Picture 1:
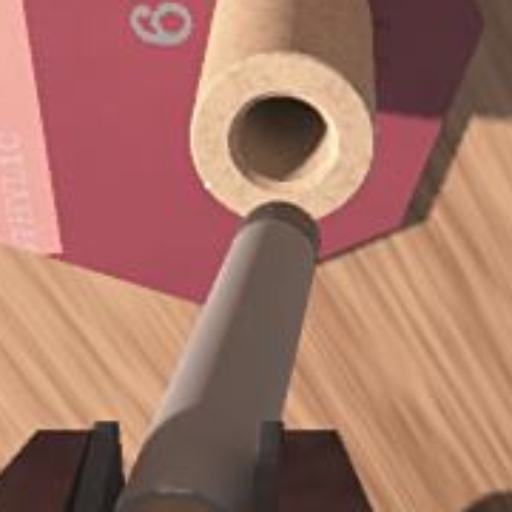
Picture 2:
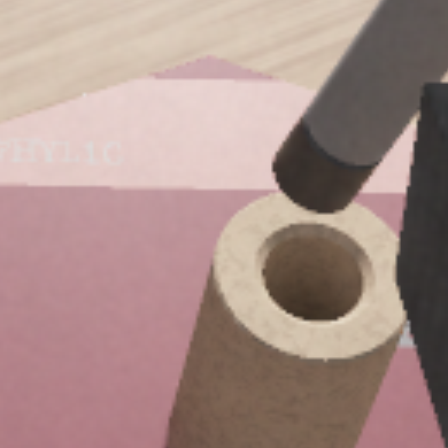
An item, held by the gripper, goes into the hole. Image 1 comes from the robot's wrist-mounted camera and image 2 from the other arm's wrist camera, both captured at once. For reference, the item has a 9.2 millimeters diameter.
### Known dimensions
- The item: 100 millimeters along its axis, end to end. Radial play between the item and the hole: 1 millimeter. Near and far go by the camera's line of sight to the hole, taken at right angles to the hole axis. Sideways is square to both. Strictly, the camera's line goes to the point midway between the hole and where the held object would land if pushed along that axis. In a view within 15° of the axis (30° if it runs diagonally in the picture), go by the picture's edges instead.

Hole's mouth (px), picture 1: [283, 142]
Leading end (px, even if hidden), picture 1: [280, 239]
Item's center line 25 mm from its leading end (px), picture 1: [259, 301]
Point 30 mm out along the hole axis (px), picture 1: [273, 259]
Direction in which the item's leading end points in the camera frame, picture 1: [0.04, -0.34, 0.94]
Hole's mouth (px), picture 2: [314, 273]
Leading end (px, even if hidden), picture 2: [310, 182]
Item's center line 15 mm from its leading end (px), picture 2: [369, 98]
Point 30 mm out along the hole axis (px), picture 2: [367, 118]
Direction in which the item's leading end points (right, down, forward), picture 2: [-0.25, 0.59, 0.77]
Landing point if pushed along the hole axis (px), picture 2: [281, 272]
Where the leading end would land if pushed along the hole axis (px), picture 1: [285, 171]
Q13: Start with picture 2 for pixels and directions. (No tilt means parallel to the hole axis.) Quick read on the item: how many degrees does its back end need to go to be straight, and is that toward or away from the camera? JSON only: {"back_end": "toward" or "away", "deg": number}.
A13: {"back_end": "toward", "deg": 6}
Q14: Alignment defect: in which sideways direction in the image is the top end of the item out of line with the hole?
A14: Right
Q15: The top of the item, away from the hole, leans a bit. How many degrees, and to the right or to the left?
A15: 12° to the right
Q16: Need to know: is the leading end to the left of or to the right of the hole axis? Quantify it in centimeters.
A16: Left, 0.35 cm
